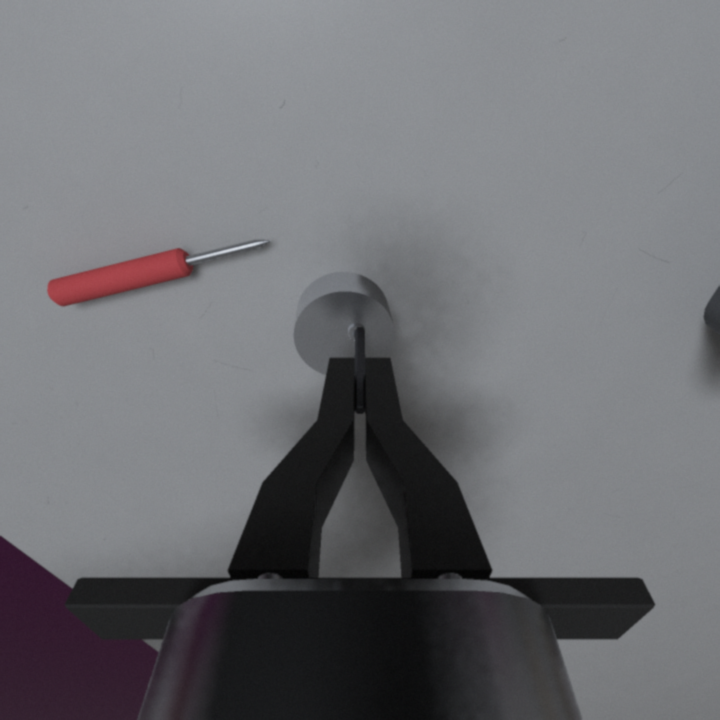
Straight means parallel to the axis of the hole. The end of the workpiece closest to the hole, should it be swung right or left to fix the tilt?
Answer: It should be swung left.
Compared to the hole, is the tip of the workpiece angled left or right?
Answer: Right.
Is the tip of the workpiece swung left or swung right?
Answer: It's swung right.
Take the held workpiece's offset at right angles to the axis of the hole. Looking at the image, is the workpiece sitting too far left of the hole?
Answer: No
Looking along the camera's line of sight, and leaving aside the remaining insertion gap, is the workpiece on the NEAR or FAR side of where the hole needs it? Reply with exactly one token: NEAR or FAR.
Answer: NEAR
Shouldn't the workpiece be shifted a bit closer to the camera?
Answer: No
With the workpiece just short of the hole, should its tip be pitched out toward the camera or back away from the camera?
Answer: Back away from the camera
